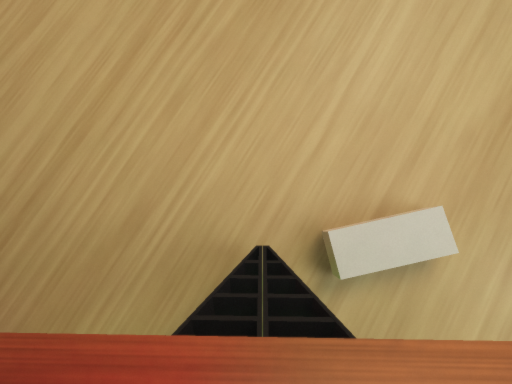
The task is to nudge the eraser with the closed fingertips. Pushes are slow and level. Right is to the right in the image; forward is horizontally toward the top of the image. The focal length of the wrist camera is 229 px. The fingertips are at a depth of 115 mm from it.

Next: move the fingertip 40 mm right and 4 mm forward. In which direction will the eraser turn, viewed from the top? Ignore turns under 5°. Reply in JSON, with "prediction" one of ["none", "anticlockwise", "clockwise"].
{"prediction": "none"}

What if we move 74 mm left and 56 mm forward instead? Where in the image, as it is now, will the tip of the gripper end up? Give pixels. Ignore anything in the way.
(127, 149)

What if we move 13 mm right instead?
(289, 255)

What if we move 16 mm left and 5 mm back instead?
(230, 265)
